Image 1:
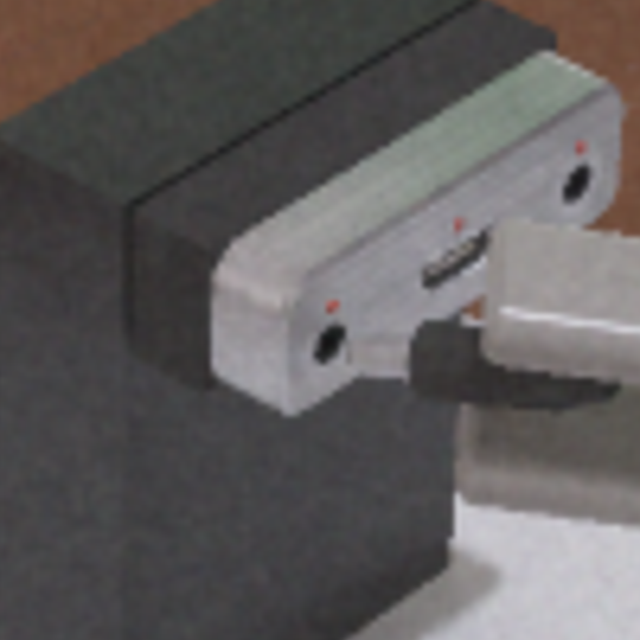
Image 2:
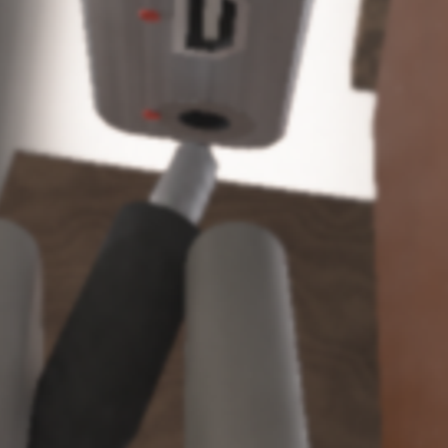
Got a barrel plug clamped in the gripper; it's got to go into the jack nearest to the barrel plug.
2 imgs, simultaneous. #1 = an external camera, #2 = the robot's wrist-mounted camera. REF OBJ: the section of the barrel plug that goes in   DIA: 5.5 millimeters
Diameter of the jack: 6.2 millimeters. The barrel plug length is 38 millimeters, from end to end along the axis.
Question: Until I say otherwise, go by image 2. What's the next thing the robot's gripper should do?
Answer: Swing the barrel plug's back end 14.4° right and 15.4° to the far side, pivoting on its tip. Then push it straight in.
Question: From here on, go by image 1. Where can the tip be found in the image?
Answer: (351, 354)
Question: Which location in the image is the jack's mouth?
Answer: (329, 343)
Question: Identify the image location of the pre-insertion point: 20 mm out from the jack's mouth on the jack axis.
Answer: (445, 404)
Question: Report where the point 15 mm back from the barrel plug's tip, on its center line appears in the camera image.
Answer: (453, 362)
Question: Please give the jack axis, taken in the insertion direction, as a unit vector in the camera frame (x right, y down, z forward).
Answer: [-0.79, -0.43, 0.45]
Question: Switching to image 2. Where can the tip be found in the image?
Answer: (199, 153)
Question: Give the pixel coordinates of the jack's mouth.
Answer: (203, 120)
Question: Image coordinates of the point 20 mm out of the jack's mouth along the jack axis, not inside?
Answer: (181, 303)
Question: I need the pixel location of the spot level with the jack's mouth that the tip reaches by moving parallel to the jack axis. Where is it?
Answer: (203, 120)
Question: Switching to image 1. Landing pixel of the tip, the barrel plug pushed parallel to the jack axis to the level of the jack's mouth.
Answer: (330, 342)
